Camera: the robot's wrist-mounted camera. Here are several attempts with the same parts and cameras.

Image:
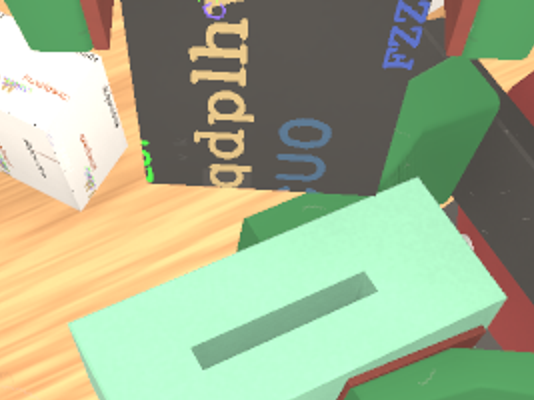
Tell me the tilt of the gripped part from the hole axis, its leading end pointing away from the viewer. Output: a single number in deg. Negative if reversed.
0

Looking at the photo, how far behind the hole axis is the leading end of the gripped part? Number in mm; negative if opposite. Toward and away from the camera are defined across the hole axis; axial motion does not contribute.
4.8
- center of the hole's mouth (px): [286, 319]

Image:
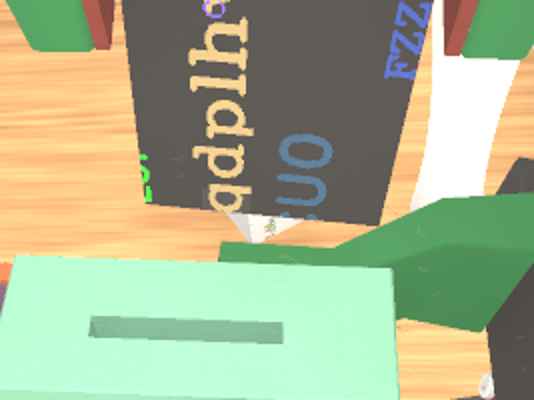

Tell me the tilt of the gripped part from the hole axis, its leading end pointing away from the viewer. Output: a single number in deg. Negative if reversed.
-4

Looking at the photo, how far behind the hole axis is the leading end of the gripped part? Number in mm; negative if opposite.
-1.7
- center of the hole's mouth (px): [186, 329]

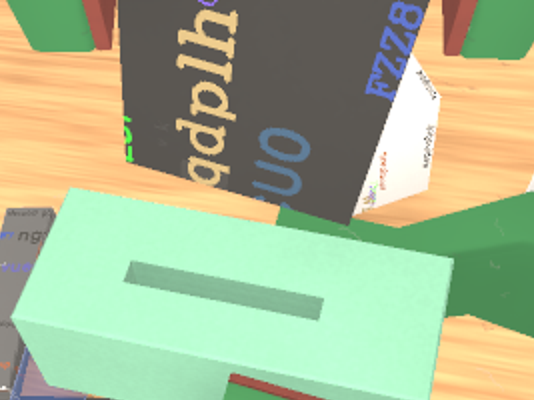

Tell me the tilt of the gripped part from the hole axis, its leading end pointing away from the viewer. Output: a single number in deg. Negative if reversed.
2

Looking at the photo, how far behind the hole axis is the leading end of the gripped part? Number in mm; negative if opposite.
0.1
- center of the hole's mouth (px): [223, 289]

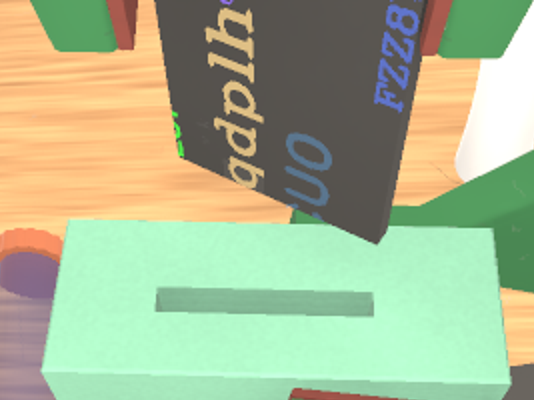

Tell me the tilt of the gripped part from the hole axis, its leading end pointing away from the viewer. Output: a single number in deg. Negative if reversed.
-1

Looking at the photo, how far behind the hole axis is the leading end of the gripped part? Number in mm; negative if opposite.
5.1
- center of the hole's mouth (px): [264, 301]

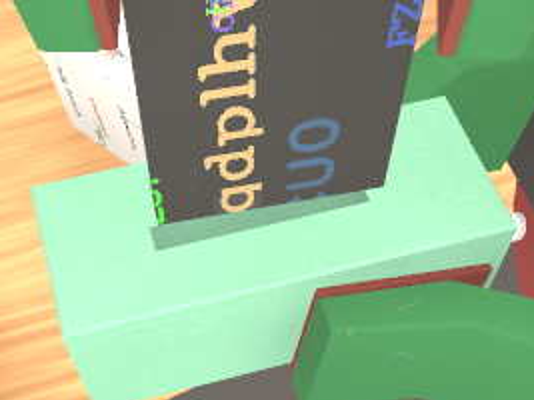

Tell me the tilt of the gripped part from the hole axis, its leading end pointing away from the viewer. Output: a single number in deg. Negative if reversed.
-3

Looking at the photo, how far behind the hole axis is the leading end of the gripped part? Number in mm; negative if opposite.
-4.2
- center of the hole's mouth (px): [260, 214]

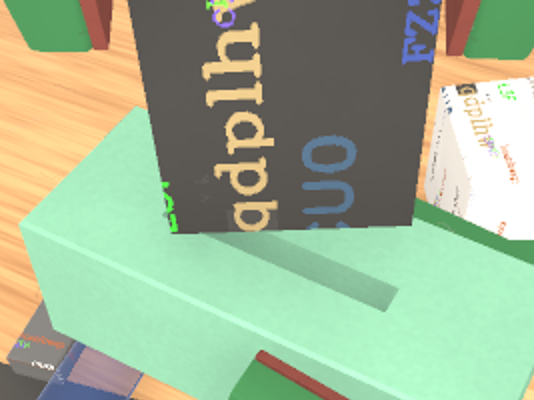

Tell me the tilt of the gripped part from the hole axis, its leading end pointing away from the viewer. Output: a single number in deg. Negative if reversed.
-8

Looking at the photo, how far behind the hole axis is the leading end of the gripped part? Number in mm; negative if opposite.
2.1
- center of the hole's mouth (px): [277, 251]
